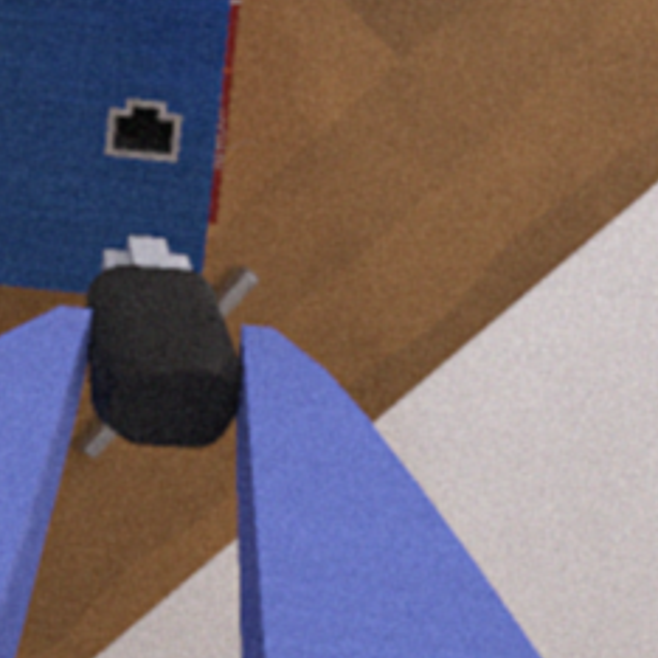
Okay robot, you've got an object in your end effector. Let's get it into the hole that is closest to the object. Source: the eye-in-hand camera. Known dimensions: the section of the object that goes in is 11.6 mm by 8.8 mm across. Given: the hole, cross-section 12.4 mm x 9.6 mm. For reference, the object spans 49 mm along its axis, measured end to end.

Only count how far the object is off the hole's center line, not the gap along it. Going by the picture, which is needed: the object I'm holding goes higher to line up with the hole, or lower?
higher
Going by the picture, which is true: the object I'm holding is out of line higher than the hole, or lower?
lower
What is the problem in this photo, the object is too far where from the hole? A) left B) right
B
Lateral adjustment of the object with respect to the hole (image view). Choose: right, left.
Left
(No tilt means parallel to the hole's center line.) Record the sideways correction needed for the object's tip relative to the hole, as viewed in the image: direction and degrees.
Right, 7°
